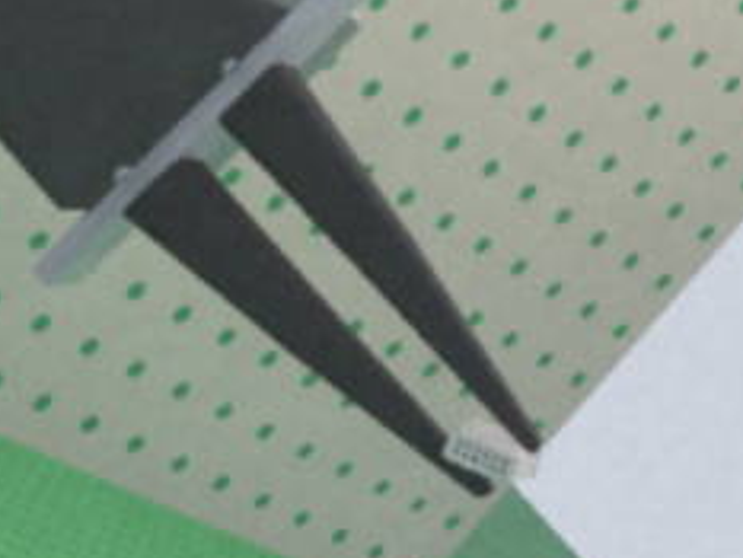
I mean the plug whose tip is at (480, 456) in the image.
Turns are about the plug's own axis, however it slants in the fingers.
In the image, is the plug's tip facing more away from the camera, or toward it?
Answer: Toward
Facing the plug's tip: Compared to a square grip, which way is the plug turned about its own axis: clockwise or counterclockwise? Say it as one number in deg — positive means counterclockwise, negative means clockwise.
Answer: +25
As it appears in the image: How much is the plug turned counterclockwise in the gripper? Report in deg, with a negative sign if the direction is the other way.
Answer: +25
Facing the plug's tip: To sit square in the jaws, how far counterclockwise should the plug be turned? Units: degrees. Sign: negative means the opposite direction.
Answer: -25
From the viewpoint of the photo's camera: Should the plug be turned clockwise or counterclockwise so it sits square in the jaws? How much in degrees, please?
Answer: 25° clockwise
